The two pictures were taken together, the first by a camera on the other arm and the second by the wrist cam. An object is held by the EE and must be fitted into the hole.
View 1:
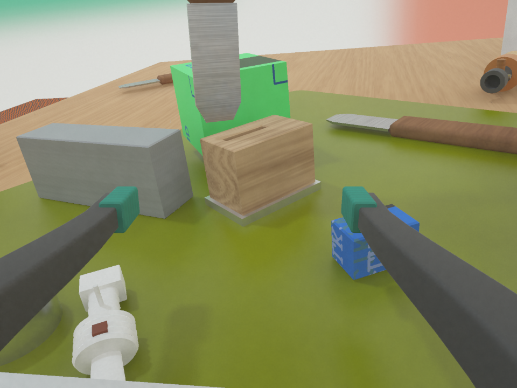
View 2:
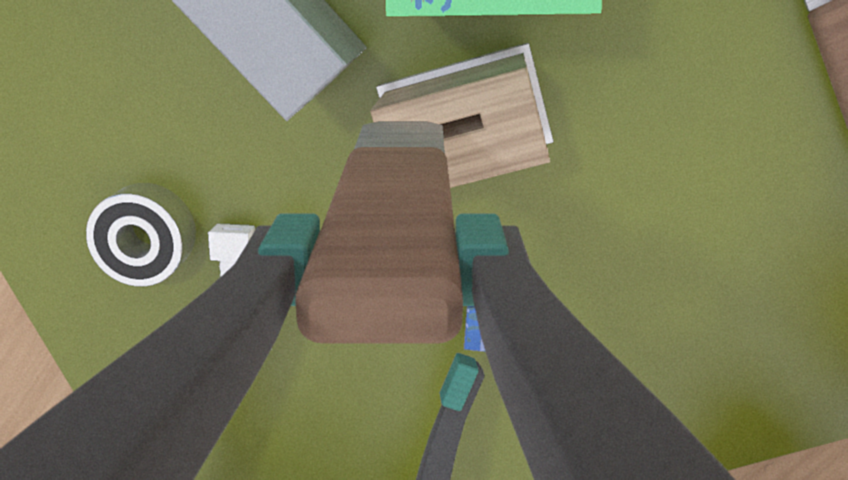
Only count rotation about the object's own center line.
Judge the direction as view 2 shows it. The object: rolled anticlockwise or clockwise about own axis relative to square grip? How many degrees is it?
0 degrees
